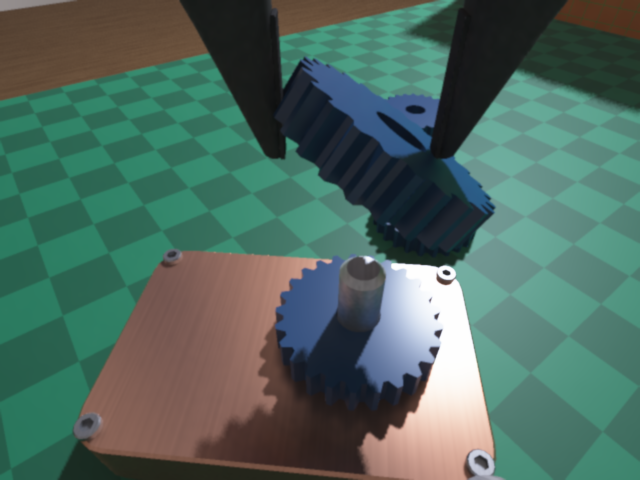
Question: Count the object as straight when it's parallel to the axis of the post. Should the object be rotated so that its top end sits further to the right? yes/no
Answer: no
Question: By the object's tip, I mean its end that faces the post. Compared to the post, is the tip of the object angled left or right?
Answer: Left.
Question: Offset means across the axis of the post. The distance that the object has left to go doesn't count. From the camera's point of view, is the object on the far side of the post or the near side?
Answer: The far side
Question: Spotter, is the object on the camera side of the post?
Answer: No
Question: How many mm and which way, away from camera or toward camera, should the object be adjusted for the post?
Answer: 2 mm toward the camera.
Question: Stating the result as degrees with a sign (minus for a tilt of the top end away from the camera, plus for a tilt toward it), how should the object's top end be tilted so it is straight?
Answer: +15°
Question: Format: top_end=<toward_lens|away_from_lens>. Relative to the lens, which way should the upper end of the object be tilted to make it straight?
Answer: top_end=toward_lens
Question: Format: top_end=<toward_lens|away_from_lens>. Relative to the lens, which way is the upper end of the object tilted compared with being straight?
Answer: top_end=away_from_lens
